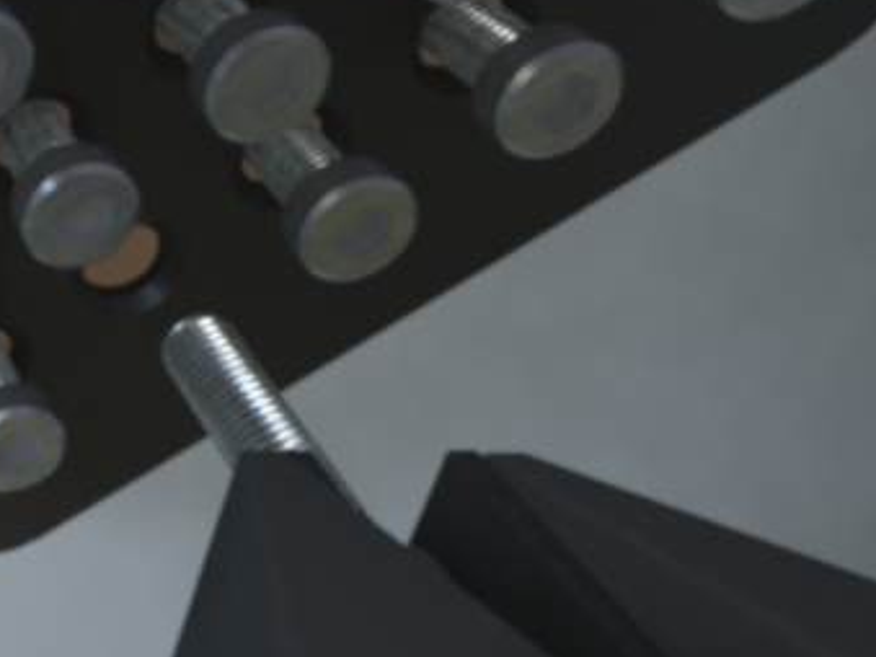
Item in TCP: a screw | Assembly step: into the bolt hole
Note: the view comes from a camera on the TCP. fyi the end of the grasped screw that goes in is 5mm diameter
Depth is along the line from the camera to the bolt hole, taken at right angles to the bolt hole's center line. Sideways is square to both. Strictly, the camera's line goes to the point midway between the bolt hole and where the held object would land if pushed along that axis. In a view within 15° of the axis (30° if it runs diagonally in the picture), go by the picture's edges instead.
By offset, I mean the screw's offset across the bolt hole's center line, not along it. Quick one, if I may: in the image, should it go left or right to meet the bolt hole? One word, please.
left

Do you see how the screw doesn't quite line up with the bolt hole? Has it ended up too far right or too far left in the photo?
It's ended up too far right.

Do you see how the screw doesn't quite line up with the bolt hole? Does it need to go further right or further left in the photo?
It needs to go further left.

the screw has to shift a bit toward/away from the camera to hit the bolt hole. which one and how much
away, 1.4 mm

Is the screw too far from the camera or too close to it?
Too close to the camera, by 1.4 mm.
